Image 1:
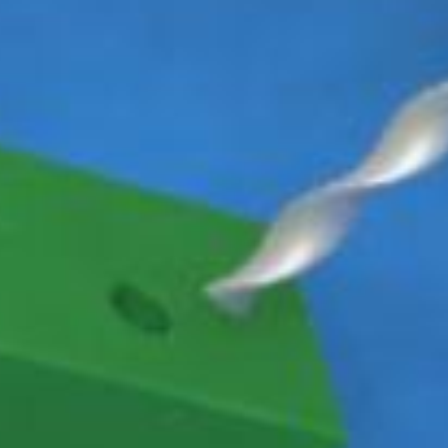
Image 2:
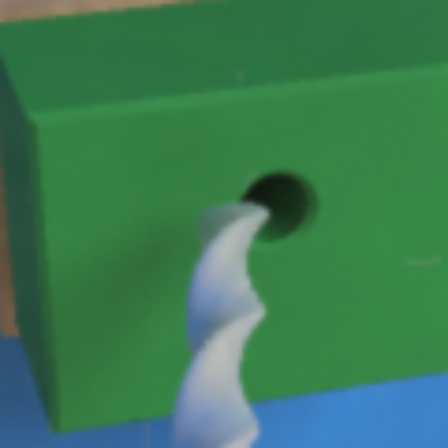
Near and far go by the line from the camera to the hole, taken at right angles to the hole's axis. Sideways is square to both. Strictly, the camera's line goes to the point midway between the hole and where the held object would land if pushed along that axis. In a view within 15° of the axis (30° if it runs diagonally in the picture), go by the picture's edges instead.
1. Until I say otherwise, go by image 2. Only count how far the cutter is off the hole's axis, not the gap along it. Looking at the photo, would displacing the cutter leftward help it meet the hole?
No

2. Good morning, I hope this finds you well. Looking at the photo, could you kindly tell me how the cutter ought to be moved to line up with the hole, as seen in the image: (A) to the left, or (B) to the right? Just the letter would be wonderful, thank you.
B

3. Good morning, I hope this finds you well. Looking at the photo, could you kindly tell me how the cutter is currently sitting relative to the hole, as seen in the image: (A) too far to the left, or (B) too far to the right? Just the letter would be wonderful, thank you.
A

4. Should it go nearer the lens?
No

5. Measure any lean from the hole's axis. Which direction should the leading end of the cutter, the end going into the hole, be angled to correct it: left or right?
left

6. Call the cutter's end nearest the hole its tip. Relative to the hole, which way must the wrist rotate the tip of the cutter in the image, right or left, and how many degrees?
Left, 16 degrees
